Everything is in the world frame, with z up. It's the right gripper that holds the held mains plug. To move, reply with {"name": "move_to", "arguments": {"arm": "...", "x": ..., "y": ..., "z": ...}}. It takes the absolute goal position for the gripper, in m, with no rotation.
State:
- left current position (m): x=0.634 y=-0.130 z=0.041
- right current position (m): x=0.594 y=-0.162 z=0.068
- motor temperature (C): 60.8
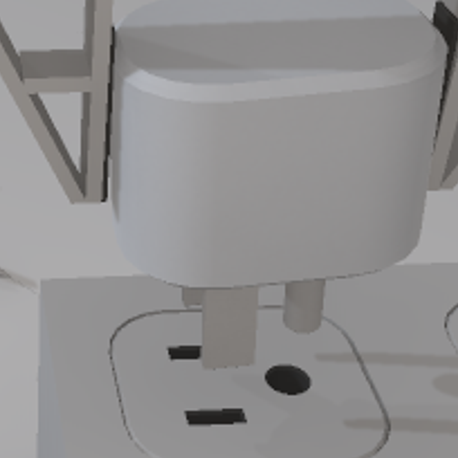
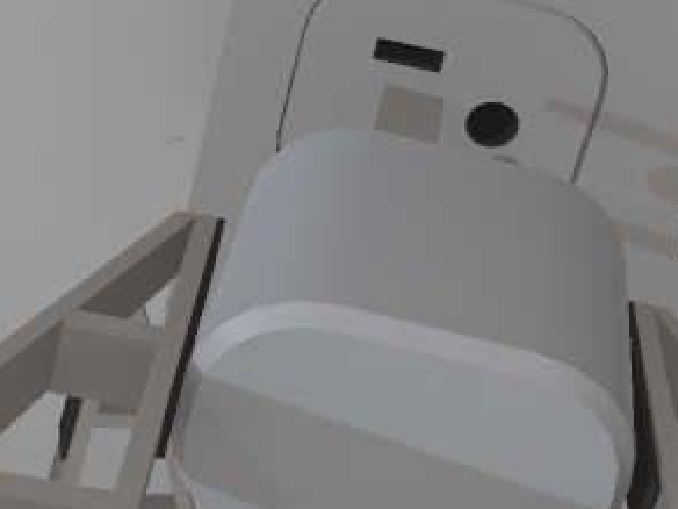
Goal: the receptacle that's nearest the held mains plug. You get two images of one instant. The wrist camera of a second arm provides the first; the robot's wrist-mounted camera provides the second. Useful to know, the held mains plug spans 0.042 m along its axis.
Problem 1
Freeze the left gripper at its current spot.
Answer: {"name": "move_to", "arguments": {"arm": "left", "x": 0.634, "y": -0.130, "z": 0.041}}
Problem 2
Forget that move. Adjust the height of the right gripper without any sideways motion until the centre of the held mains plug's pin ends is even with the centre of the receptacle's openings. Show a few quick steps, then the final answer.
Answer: Now at x=0.594 y=-0.162 z=0.068
Move by x=0.000 y=0.000 z=-0.009
x: 0.594 + 0.000 = 0.594
y: -0.162 + 0.000 = -0.162
z: 0.068 - 0.009 = 0.059
Answer: {"name": "move_to", "arguments": {"arm": "right", "x": 0.594, "y": -0.162, "z": 0.059}}
